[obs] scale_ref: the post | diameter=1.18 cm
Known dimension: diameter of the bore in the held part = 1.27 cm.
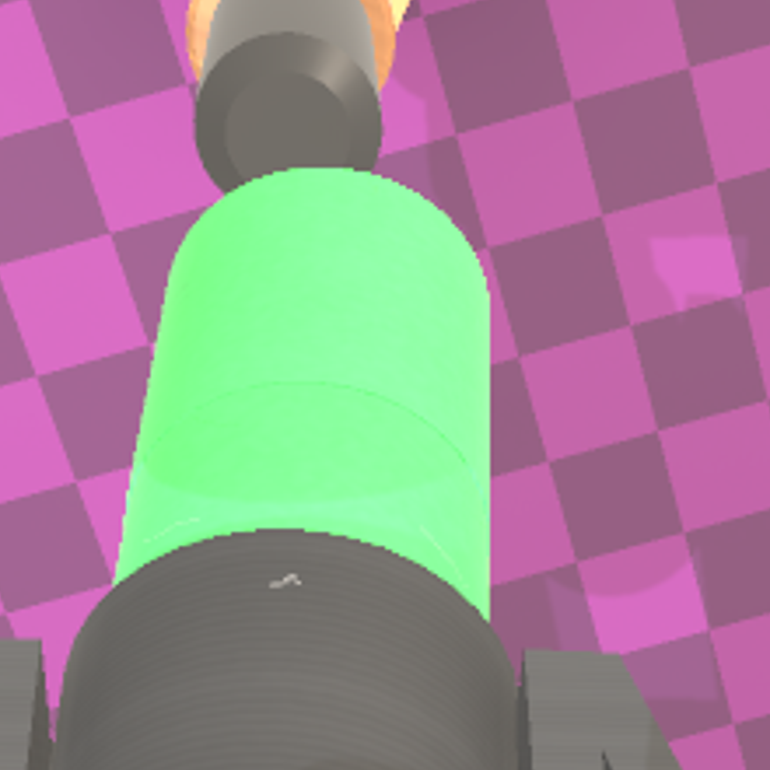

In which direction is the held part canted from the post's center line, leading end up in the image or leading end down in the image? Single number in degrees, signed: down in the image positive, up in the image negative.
-14
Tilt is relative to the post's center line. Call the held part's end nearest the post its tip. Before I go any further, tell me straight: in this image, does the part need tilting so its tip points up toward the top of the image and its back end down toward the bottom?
No
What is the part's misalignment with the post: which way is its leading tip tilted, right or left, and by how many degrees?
Right, 4 degrees
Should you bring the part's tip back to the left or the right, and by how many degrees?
The left, 4°
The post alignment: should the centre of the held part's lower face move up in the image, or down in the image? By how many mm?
Up, 5 mm
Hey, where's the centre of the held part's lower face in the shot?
(328,310)
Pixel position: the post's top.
(288,135)
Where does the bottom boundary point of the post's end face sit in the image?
(290,197)
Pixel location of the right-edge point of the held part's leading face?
(489,312)
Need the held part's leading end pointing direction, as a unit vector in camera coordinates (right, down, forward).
[-0.02, -0.63, 0.77]
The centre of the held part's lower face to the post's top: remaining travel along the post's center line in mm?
Unclear when looking along the axis: about 10 to 27 mm. A look from the side would help.
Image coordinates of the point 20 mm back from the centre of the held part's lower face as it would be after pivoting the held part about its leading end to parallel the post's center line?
(332,432)
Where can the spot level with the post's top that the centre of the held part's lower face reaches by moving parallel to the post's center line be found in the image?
(326,215)
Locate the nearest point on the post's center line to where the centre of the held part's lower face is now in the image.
(285,221)
